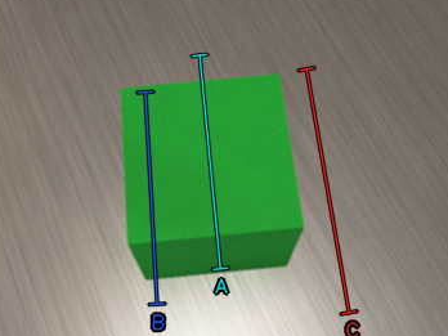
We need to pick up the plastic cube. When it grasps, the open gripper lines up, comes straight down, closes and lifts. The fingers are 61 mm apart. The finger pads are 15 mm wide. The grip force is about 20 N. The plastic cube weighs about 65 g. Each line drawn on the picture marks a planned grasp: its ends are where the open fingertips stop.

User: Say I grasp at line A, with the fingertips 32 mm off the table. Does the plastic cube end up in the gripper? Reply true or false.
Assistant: true
